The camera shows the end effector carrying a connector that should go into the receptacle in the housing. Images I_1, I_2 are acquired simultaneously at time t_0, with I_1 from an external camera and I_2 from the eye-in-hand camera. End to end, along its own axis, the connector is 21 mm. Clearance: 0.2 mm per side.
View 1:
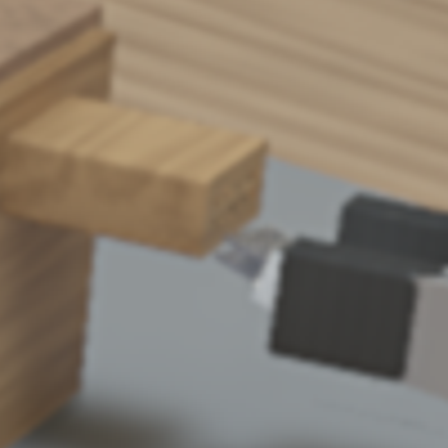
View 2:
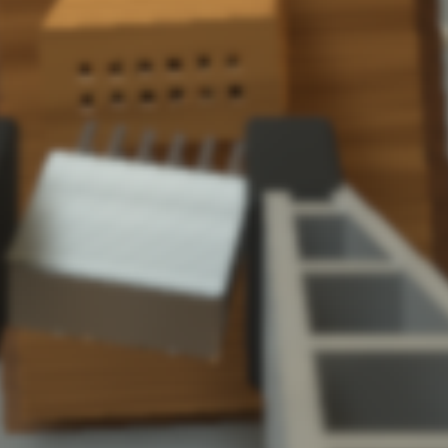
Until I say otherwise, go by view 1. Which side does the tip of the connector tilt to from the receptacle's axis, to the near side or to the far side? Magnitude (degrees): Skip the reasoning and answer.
far side, 2°
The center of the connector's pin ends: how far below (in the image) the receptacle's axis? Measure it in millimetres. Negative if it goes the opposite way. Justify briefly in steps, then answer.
Tip at [241, 240], receptacle at [235, 198]
Gap along the axis ≈ 1.5 mm
Pushed straight in, it lands at [230, 238]
Its miss has a component of 39.4 px toward the bottom of the picture
Scale that way ≈ 8.07 px/mm
Offset = 39.4 / 8.07 = 4.9 mm
=> 4.9
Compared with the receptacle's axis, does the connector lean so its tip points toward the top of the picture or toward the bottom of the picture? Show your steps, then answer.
Tip at [241, 240]
10 mm back along its center line: [306, 280]
If it were straight, that would be at [316, 257]
The difference has a component of 24.6 px toward the bottom of the picture
At about 8.11 px/mm, that's 24.6 / 8.11 = 3.0 mm
Its tail end leans asin(3.0 / 10) = 17° that way, so its tip points toward the top of the picture
=> up
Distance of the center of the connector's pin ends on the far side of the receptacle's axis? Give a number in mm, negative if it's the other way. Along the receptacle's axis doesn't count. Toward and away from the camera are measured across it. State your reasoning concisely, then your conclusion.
View 1: tip at [241, 240], receptacle at [235, 198]
View 2: tip at [164, 148], receptacle at [161, 81]
Let g be the gap along the axis, d the offset away from view 1's camera, and s the offset downward in view 1
s ≈ 4.9 mm
In view 1 it looks 2.0 mm out along the axis: 0.95 g + 0.31 d = 2.0
In view 2 it looks 1.9 mm across the axis (right is positive): 1.0 d + 0.01 s = 1.9
Solving: g = 1.5 mm, d = 1.9 mm
=> 1.9
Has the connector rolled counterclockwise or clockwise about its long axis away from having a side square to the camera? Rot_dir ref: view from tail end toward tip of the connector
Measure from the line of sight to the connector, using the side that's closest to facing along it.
counterclockwise
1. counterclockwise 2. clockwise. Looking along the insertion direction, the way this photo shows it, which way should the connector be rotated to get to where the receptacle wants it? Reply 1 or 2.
1
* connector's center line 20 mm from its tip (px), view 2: [115, 299]
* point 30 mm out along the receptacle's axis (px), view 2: [127, 194]
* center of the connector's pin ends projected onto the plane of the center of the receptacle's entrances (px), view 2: [166, 143]
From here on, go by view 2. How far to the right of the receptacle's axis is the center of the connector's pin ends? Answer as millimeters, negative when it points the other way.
1.8
